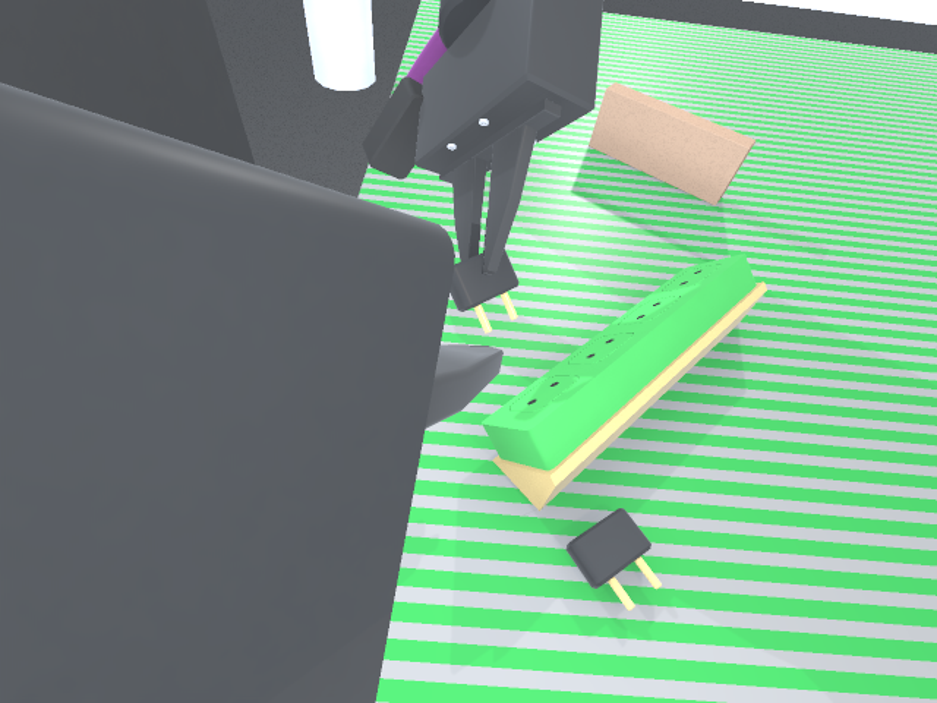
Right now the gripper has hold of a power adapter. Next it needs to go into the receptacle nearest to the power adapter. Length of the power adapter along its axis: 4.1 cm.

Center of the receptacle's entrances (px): (543, 393)
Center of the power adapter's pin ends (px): (502, 325)
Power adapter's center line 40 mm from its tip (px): (472, 258)
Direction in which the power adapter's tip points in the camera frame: [0.41, 0.91, 0.11]
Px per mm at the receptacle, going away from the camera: 0.6
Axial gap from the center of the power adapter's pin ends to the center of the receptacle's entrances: 45.9 mm
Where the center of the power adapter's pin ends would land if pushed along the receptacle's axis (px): (537, 395)

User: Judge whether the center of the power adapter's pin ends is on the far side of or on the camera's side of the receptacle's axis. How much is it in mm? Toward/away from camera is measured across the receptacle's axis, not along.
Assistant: Can't tell exactly from this view: somewhere between 8.0 mm to the camera's side and 3.0 mm to the far side. I'd look again from closer, or from another side.

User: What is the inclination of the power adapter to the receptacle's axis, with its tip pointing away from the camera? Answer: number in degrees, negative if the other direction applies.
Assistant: -4.9

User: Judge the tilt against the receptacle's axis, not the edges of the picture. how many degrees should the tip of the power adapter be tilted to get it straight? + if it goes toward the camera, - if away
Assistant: -4.9°

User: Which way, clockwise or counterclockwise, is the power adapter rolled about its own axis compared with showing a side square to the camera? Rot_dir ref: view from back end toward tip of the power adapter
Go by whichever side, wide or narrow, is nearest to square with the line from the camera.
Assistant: Counterclockwise

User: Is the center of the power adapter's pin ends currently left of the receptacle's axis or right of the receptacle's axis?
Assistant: Left
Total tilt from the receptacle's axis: 5.7 deg
